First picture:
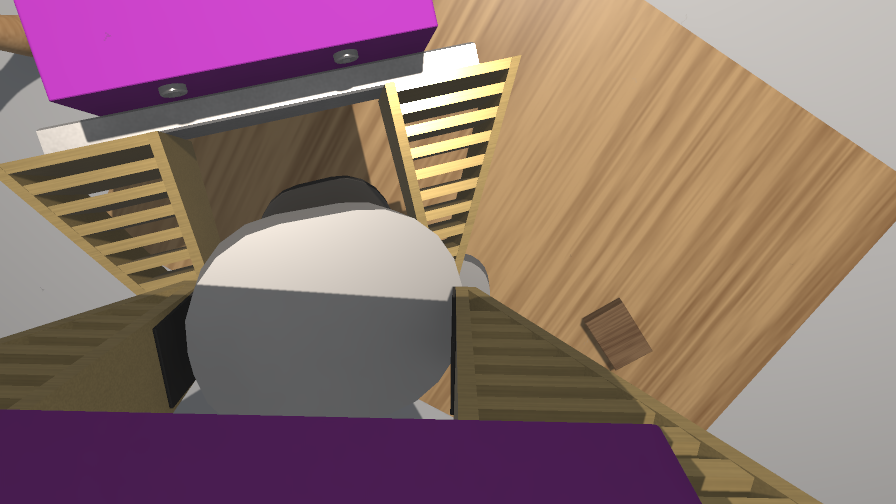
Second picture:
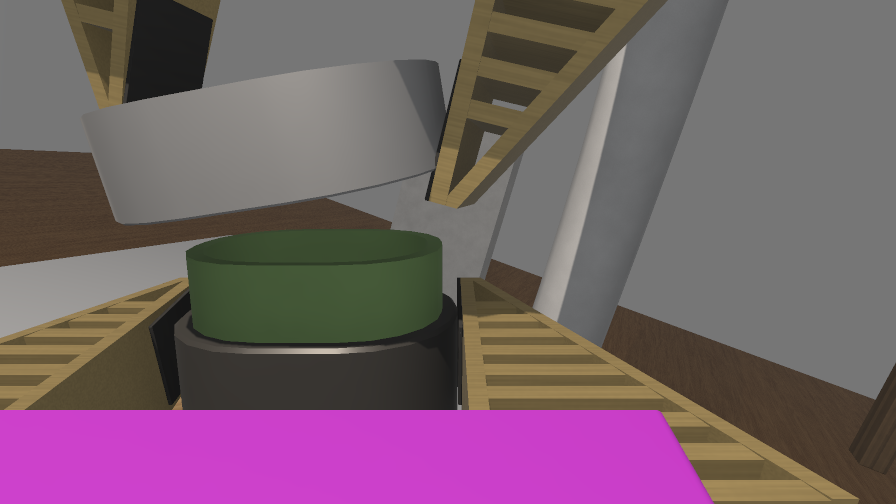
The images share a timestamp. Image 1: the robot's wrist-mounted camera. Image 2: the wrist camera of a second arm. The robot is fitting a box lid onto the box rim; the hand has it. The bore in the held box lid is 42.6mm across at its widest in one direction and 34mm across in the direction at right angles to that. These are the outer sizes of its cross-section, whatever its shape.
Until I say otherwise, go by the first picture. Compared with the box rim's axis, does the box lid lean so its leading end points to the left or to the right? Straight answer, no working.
Left
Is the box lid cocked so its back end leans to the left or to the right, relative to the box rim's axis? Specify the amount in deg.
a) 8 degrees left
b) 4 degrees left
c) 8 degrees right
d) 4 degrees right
c
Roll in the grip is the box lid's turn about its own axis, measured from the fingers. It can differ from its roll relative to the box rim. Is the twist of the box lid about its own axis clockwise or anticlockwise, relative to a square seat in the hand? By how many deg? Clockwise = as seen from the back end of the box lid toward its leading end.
9 degrees anticlockwise
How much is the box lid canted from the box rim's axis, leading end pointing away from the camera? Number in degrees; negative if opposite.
6
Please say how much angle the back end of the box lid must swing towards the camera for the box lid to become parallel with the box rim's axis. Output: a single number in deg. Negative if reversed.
-6
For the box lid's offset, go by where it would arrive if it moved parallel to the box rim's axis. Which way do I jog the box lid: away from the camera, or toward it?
away
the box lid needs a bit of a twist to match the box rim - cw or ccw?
ccw
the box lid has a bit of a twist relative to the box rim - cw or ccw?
cw
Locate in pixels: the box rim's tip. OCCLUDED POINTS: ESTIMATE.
[336, 326]
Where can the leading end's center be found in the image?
[327, 304]
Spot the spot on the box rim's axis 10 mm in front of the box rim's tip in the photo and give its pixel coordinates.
[337, 347]
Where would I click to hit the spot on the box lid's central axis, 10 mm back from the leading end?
[335, 320]
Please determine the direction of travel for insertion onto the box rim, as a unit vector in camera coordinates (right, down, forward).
[-0.23, -0.30, 0.92]
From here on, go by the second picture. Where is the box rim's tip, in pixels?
[321, 243]
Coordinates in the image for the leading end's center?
[296, 185]
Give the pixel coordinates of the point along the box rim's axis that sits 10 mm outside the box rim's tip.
[318, 185]
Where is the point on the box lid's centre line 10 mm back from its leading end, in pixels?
[279, 117]
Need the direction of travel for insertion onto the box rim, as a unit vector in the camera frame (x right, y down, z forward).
[0.00, 0.98, 0.20]
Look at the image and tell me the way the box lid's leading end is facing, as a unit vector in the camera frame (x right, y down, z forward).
[0.16, 0.95, 0.27]
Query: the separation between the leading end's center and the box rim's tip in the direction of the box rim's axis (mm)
10.8
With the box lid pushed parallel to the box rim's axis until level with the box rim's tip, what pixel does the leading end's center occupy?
[300, 255]
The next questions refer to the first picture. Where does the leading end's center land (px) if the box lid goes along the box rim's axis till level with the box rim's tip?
[326, 285]
